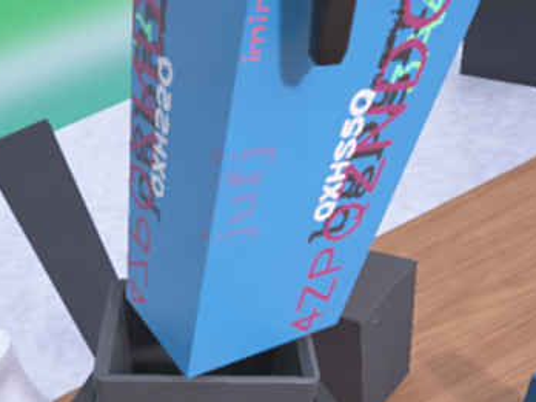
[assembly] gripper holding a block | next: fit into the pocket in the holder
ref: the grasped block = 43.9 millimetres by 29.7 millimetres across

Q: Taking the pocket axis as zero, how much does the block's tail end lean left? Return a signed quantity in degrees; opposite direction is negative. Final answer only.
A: -6

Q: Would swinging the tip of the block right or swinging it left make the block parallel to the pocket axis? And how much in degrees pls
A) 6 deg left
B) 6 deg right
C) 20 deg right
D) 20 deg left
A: B

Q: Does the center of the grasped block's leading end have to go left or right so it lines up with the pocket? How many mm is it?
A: left, 6.6 mm

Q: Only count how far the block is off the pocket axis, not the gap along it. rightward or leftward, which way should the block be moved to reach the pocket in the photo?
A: leftward

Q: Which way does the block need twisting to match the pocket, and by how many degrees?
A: Clockwise, 31°

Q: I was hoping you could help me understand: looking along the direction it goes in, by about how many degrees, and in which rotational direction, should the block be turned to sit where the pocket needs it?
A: 31° clockwise
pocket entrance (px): (205, 324)
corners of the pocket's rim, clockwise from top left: (121, 284), (288, 286), (305, 371), (107, 369)
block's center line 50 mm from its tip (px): (282, 91)
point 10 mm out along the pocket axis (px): (206, 293)
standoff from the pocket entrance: 4.7 mm
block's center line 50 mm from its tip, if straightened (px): (252, 89)
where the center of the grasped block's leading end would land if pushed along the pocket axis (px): (231, 325)
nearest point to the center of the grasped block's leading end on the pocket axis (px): (205, 310)
